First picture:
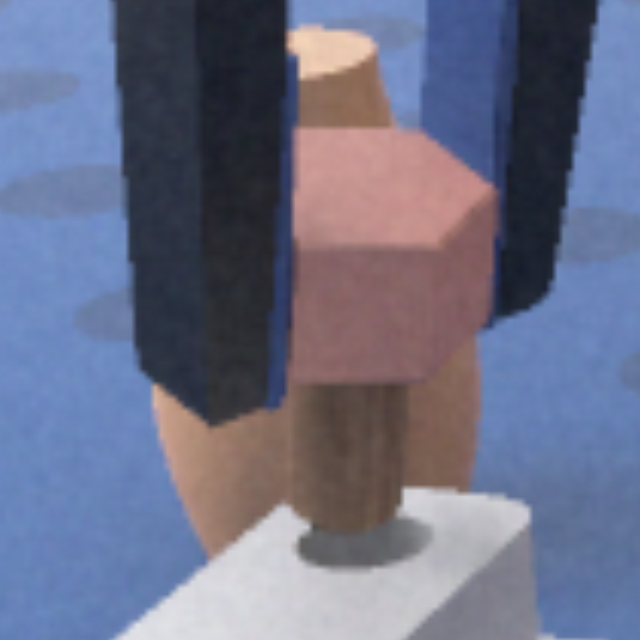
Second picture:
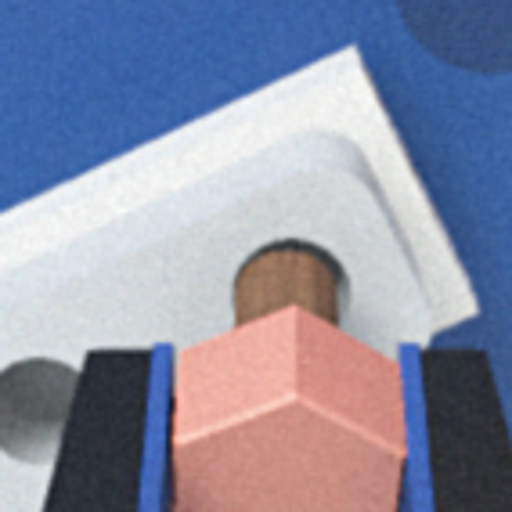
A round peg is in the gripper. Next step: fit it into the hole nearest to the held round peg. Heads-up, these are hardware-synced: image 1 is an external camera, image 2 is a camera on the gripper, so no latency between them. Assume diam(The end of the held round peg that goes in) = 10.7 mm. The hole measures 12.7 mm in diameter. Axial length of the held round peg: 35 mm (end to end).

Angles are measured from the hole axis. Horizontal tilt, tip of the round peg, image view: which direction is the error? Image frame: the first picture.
Left
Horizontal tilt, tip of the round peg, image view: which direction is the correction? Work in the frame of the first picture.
Right
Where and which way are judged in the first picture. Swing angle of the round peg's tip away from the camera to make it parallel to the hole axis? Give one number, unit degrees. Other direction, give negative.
-12
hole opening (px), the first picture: [364, 541]
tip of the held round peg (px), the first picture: [343, 510]
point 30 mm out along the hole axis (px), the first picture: [334, 234]
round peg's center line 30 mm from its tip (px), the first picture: [358, 231]
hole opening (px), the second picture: [291, 295]
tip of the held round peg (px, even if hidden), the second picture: [286, 286]
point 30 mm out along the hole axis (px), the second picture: [297, 405]
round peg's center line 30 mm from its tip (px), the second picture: [286, 467]
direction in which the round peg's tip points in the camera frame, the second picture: [0.00, -0.53, 0.85]
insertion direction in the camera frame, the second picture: [-0.02, -0.31, 0.95]
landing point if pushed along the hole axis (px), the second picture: [285, 277]
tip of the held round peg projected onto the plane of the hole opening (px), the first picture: [346, 537]
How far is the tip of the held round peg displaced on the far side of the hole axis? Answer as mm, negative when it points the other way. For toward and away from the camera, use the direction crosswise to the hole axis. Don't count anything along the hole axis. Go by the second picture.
-2.0
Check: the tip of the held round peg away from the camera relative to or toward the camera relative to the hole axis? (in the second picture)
toward
